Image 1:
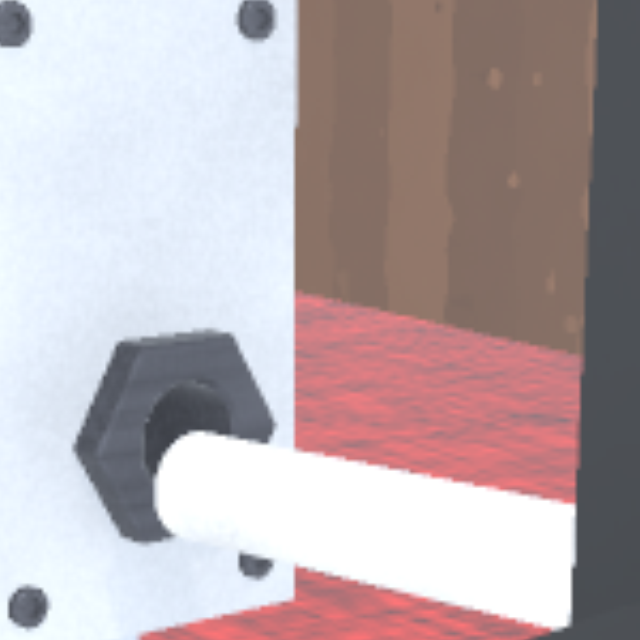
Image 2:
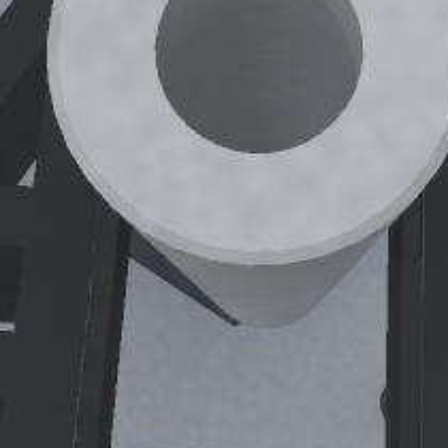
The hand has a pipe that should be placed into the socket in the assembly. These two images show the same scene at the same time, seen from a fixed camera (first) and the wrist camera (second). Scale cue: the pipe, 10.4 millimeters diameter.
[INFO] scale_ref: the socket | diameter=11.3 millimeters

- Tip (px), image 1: (194, 485)
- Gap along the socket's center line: 7.5 mm
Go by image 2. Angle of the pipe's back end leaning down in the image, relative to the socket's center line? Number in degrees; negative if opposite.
-6
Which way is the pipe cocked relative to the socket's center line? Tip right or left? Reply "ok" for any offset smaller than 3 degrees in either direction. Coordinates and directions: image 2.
ok
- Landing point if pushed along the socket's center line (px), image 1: (147, 472)
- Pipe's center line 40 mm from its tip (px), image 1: (524, 558)
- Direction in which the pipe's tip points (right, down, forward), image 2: [0.03, 0.11, 0.99]
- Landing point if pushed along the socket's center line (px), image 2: (267, 258)
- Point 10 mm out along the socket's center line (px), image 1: (255, 456)
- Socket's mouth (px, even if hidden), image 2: (242, 192)
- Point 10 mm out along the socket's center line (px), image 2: (240, 195)
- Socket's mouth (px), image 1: (191, 439)
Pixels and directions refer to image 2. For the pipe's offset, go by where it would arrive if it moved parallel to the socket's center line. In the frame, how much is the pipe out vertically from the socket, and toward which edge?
5.6 mm, toward the bottom edge
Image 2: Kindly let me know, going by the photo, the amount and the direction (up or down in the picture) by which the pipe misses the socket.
Down, 5.6 mm
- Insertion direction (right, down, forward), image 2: [0.03, 0.00, 1.00]
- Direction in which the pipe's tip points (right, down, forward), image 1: [-0.72, -0.20, 0.67]
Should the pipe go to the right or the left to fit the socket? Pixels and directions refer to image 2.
It should go to the left.
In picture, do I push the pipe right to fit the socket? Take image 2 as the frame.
No
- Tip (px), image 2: (267, 263)
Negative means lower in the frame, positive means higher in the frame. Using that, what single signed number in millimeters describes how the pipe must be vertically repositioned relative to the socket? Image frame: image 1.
+4.2 mm
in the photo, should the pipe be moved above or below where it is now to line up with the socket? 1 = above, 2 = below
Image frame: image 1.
1
